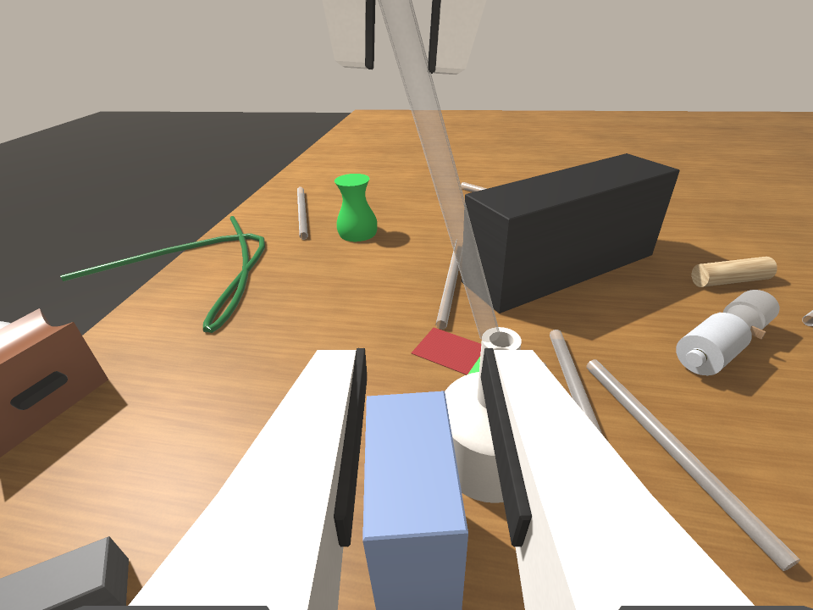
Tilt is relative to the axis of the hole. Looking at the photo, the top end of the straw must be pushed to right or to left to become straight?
right

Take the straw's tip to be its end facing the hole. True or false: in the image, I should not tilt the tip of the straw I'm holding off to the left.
False

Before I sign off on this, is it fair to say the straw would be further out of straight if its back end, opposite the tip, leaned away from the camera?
No

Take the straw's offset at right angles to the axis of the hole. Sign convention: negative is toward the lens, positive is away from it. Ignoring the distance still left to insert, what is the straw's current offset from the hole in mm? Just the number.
-5.8

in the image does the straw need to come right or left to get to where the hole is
right

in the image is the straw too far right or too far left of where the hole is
too far left

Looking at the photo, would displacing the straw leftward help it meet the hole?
No
